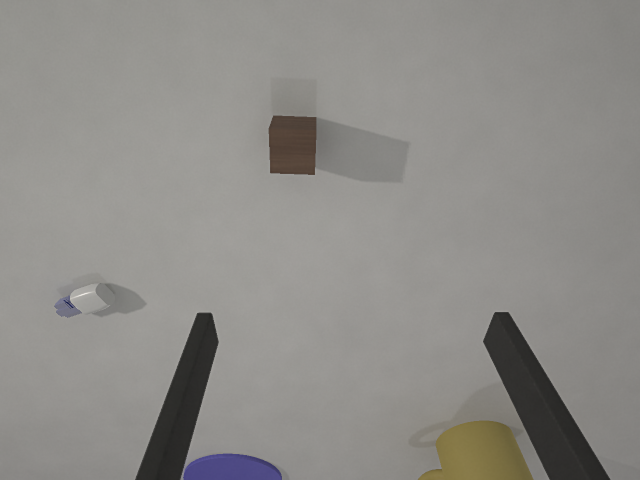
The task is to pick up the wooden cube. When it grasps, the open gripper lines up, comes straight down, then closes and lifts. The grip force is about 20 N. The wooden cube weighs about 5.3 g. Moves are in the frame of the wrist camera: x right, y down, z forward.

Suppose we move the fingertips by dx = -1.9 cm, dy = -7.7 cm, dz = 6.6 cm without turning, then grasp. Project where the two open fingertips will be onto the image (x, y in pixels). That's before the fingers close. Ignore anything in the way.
(216, 122) and (378, 122)

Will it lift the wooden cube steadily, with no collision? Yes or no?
Yes
